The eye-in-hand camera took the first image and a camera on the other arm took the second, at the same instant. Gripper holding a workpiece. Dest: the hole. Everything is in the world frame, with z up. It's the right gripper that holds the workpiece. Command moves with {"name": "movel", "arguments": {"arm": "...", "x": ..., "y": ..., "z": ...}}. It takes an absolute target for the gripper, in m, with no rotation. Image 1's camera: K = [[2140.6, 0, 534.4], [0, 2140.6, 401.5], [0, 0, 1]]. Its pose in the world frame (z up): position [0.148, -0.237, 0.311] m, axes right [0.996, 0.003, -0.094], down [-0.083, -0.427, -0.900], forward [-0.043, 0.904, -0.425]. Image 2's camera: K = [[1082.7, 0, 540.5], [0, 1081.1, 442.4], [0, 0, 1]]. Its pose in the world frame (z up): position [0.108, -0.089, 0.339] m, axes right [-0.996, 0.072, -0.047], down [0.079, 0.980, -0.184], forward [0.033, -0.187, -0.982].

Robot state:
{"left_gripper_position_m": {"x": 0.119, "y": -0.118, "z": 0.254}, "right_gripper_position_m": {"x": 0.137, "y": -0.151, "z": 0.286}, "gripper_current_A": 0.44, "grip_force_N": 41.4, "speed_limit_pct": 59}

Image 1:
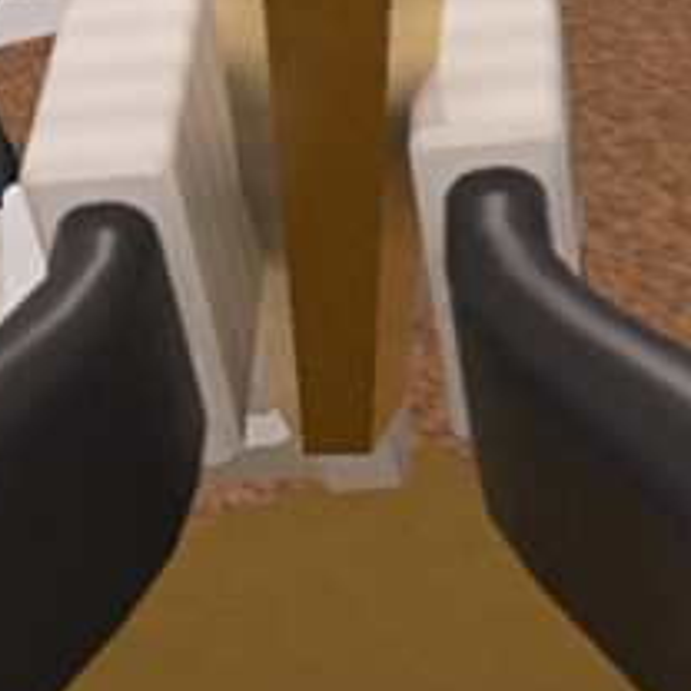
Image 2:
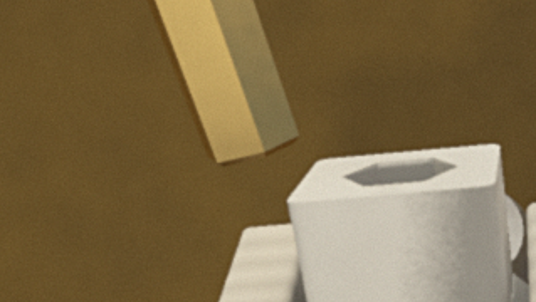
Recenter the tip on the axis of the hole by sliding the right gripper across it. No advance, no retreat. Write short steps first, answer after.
Now at {"x": 0.137, "y": -0.151, "z": 0.286}
Move by {"x": -0.012, "y": 0.005, "z": 0.007}
x: 0.137 - 0.012 = 0.125
y: -0.151 + 0.005 = -0.146
z: 0.286 + 0.007 = 0.293
=> {"name": "movel", "arguments": {"arm": "right", "x": 0.125, "y": -0.146, "z": 0.293}}
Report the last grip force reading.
41.4 N
